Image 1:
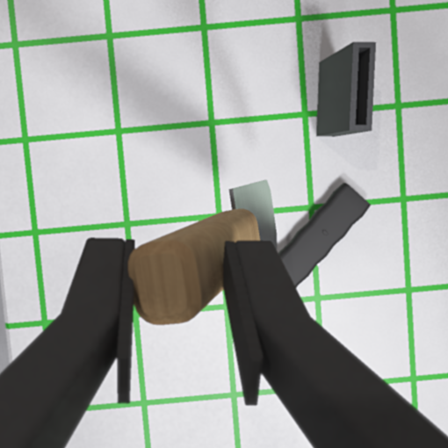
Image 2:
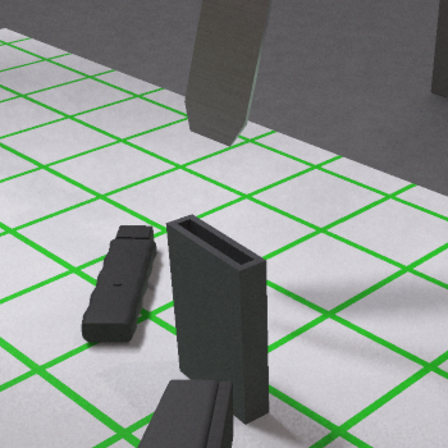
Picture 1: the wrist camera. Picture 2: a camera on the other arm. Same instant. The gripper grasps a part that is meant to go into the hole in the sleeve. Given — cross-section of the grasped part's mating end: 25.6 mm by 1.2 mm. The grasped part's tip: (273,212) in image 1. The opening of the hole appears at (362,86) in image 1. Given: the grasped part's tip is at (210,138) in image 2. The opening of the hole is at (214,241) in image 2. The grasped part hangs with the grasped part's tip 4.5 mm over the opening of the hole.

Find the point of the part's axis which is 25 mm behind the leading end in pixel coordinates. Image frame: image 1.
(263,218)
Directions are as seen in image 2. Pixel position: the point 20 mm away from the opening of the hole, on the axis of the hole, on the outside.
(210,169)
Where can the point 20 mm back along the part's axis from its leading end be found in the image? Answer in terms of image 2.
(222,72)
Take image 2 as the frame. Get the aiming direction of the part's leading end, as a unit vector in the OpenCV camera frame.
[-0.23, 0.89, 0.39]
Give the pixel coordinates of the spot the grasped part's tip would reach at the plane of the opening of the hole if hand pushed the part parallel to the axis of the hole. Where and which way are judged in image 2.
(211,152)
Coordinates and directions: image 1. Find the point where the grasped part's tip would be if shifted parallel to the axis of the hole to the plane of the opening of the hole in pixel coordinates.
(271,211)
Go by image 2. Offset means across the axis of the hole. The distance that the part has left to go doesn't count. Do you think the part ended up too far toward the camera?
No
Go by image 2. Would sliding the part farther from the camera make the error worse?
Yes
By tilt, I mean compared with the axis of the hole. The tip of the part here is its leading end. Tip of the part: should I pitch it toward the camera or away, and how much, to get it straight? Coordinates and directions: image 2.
Away, 12°
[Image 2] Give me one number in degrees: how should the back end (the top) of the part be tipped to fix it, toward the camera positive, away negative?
+12°
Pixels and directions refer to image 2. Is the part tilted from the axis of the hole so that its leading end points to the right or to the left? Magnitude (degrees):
14 degrees left
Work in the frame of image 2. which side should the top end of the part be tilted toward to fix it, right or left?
left
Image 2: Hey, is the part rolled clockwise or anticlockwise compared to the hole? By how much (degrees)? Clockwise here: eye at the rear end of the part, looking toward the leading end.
10 degrees anticlockwise
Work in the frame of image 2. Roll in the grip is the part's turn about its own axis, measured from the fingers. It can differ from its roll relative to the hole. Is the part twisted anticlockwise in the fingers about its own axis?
yes
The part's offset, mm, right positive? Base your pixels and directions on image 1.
-33.8 mm
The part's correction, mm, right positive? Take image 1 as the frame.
33.8 mm
